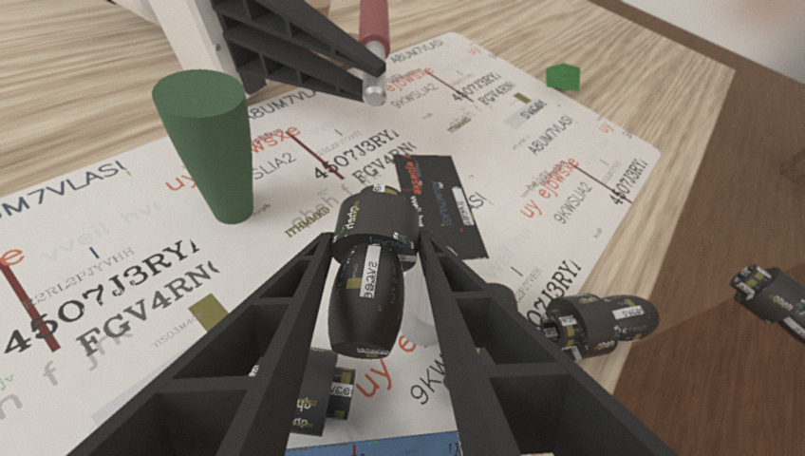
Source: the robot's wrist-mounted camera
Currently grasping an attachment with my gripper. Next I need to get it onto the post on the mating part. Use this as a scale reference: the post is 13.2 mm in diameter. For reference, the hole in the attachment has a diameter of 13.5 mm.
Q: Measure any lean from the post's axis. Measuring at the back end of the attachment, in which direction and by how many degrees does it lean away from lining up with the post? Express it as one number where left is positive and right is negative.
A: +7°
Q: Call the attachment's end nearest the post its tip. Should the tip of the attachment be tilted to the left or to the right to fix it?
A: The tip should be tilted to the left.
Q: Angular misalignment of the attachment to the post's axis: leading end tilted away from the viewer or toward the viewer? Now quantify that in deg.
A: 1 degree away
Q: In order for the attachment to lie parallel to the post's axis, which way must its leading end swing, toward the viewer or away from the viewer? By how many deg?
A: 1 degree toward
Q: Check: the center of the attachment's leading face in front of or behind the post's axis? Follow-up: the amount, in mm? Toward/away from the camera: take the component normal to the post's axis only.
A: 5 mm behind
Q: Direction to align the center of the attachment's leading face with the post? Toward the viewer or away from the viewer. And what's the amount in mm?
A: 5 mm toward
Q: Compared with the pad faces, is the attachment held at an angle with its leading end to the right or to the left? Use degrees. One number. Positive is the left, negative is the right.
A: -7
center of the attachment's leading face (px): x=381, y=199
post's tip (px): x=374, y=99
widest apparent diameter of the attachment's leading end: 47 px
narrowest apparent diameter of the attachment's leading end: 30 px
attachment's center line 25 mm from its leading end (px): x=375, y=247
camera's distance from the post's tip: 20.4 cm
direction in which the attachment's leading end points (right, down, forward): [0.07, -0.81, 0.57]
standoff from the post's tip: 64 mm
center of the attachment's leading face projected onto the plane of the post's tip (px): x=380, y=107
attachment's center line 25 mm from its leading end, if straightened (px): x=382, y=248
